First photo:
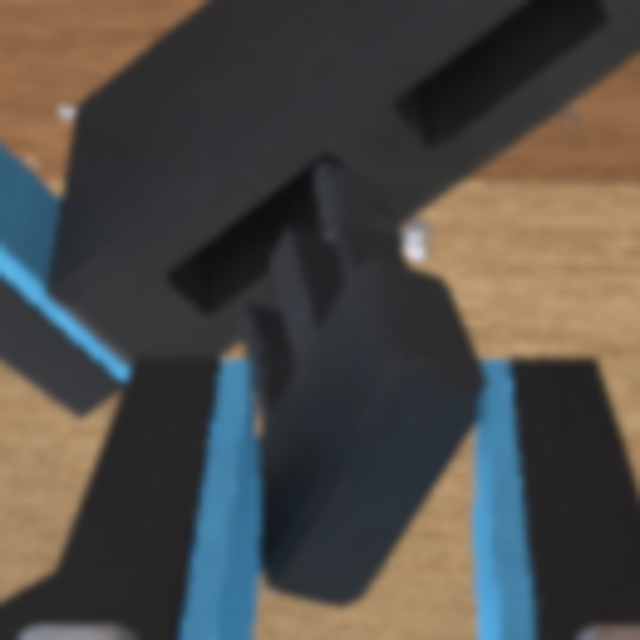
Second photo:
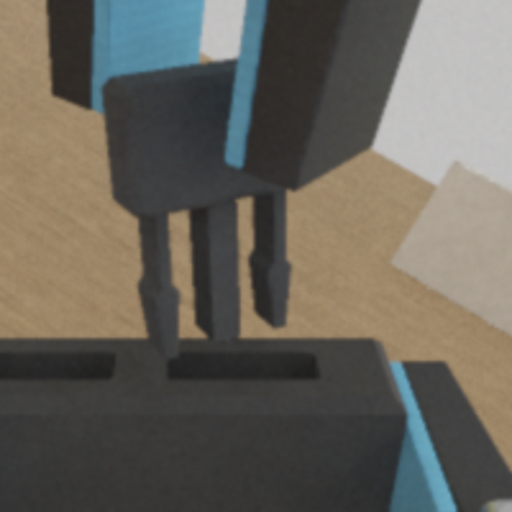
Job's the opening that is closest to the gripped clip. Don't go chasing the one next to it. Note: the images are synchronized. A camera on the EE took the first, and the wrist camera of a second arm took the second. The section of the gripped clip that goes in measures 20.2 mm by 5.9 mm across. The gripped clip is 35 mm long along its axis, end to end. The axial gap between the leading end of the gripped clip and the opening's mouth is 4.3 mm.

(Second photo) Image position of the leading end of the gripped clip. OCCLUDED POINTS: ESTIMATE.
(217, 333)
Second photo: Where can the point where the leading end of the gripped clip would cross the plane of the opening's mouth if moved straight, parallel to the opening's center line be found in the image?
(217, 359)
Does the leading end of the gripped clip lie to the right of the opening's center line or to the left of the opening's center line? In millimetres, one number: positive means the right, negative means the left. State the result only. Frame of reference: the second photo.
-3.5
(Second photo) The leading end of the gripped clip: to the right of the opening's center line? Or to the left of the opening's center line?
left
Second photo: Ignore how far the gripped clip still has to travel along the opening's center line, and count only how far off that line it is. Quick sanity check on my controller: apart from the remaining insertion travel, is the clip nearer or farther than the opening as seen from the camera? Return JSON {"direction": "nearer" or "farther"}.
{"direction": "farther"}
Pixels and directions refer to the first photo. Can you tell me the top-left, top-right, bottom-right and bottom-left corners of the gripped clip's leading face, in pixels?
(321, 159), (379, 180), (293, 334), (237, 317)
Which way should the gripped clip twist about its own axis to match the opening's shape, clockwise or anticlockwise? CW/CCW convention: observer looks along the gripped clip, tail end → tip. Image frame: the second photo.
clockwise
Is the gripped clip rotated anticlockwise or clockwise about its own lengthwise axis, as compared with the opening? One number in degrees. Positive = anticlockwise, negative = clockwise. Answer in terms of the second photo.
+24
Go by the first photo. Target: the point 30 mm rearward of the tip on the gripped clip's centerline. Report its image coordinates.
(365, 456)
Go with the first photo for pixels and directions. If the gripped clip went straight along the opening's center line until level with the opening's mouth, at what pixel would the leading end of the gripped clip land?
(304, 227)
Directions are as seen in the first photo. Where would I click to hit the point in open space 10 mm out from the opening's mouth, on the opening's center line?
(269, 292)
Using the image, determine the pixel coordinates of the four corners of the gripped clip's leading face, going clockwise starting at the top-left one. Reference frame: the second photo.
(147, 340), (265, 309), (287, 326), (164, 360)
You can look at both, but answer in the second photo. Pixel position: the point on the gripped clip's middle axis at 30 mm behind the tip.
(208, 110)
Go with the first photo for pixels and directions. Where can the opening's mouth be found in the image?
(266, 236)
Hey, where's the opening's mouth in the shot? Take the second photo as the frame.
(242, 366)
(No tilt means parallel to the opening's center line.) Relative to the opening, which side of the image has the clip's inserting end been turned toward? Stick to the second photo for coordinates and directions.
Right
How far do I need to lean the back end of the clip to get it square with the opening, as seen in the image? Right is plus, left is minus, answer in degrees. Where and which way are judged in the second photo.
4°
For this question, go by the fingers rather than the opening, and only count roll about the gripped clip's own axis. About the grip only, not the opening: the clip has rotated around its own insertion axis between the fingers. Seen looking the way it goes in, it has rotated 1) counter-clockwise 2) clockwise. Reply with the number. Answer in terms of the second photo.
2
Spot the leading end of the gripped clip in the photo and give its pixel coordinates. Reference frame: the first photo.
(307, 250)
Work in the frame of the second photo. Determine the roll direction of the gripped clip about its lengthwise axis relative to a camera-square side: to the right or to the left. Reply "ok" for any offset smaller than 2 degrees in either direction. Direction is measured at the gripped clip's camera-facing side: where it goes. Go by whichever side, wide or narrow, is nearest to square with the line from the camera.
right
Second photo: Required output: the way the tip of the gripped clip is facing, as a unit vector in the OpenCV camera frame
[0.06, 0.88, 0.48]
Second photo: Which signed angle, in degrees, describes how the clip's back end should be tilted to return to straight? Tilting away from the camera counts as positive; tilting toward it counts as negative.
-5°
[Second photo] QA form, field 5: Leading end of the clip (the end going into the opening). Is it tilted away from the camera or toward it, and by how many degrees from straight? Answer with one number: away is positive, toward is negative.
-5°
